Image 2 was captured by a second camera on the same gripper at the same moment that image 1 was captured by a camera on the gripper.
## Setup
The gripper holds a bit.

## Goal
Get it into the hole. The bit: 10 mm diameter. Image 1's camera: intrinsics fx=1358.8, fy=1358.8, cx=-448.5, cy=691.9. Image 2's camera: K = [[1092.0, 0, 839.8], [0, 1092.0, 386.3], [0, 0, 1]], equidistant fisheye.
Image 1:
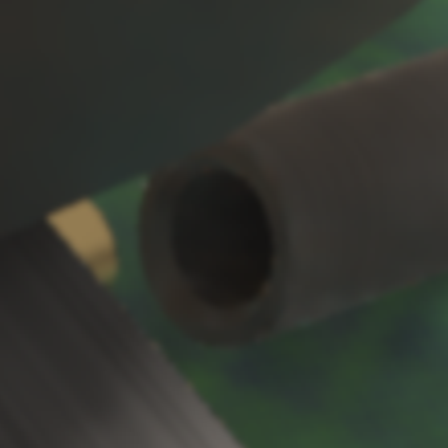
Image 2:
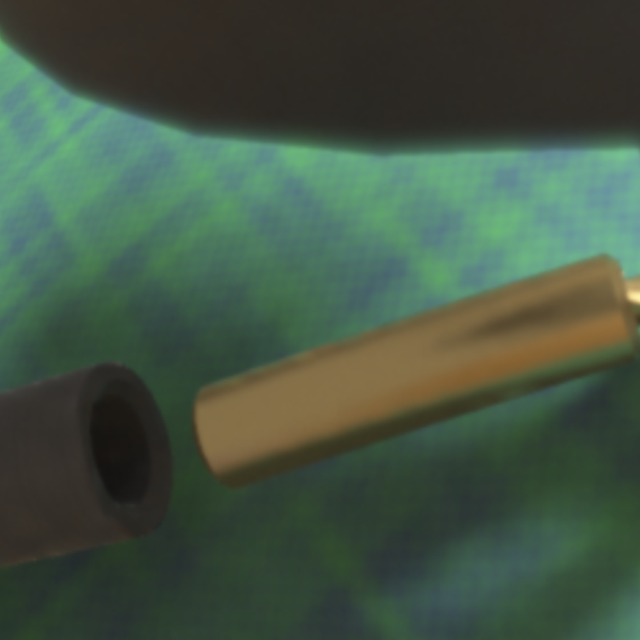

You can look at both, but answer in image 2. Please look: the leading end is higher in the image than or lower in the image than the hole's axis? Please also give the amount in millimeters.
Lower, 1.2 mm
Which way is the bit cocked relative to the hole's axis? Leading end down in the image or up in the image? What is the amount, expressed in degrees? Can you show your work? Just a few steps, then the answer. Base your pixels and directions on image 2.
Leading end at [212, 440]
30 mm back along its center line: [505, 342]
If it were straight, that would be at [508, 371]
The difference has a component of 29.0 px up in the image
At about 11.38 px/mm, that's 29.0 / 11.38 = 2.5 mm
Its rear end leans asin(2.5 / 30) = 5° that way, so its leading end points down in the image
=> Down, 5°
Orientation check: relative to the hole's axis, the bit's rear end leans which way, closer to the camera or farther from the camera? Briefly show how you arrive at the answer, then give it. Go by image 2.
If it were straight, the bit would be seen about 62° from end-on
It's seen about 66° from end-on
Its rear end leans 66 - 62 = 4° farther from the camera, so its leading end points closer to the camera
=> Farther
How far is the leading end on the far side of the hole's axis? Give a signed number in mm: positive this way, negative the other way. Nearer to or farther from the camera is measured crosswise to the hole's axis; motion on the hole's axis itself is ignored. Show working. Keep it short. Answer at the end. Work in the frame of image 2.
Image 2: leading end at [212, 440], hole at [129, 447]
Image 1: leading end at [78, 246], hole at [208, 244]
Let g be the gap along the axis, d the offset away from image 2's camera, and s the offset downward in image 2
s ≈ 1.2 mm
In image 2 it looks 8.1 mm out along the axis: 0.84 g + 0.54 d = 8.1
In image 1 it looks -3.3 mm across the axis (down is positive): 0.92 d - 0.38 s = -3.3
Solving: g = 11.6 mm, d = -3.1 mm
=> -3.1
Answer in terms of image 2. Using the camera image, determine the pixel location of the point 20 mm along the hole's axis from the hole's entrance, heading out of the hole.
[299, 406]
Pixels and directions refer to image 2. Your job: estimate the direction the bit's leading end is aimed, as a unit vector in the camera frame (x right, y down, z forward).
[-0.94, 0.30, -0.14]
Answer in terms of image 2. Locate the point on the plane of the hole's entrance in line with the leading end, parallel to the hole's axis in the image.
[116, 463]
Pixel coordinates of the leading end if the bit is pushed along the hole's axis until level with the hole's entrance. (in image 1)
[198, 205]
